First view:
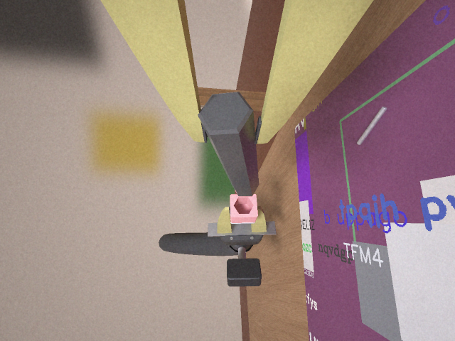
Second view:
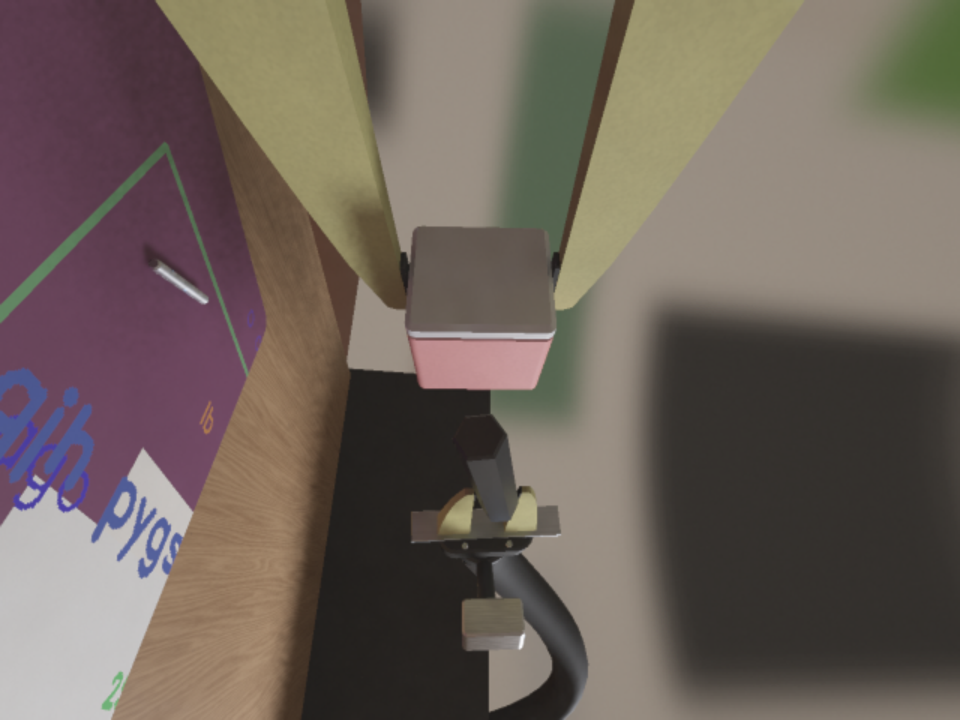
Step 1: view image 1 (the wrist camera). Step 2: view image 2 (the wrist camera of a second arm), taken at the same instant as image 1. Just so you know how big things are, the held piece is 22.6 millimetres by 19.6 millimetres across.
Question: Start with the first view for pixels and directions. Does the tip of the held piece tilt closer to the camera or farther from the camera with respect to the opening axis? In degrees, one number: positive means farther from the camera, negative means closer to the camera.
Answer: 8

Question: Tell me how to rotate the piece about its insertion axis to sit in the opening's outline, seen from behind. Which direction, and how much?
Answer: Counterclockwise, 3 degrees

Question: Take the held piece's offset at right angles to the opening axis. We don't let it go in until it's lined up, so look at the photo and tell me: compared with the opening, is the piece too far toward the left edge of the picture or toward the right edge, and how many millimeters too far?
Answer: Toward the left edge, 1 mm

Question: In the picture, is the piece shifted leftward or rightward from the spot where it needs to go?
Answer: It's shifted leftward.

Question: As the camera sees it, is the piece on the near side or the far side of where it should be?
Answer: the near side

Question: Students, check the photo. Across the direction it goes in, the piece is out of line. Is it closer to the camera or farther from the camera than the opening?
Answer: Closer

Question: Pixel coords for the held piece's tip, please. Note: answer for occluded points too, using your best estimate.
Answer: [245, 185]

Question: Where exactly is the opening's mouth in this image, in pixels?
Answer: [243, 205]

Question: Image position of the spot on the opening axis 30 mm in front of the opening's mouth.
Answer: [245, 195]

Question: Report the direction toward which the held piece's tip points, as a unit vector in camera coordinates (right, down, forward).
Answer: [0.16, 0.35, 0.92]

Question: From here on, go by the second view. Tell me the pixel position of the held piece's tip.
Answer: [479, 435]

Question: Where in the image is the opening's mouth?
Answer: [477, 341]

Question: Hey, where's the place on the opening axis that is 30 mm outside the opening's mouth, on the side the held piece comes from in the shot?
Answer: [475, 385]

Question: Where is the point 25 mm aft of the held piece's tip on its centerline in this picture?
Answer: [485, 458]

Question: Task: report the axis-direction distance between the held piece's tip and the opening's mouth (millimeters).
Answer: 69

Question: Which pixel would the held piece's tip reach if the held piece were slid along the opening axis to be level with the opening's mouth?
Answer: [486, 359]

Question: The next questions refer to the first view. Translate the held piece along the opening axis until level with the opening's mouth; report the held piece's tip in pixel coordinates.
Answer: [241, 209]
